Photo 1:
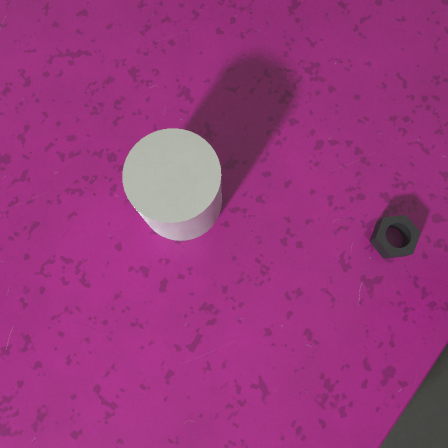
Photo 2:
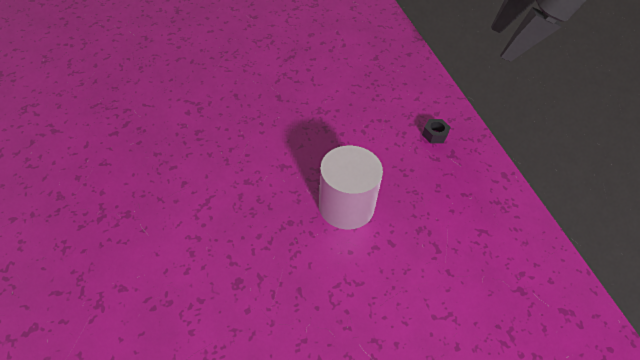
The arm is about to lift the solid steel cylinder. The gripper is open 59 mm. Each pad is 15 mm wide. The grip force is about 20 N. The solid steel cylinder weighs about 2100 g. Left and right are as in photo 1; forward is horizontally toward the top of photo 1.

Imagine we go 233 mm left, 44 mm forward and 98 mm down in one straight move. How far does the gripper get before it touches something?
About 241 mm
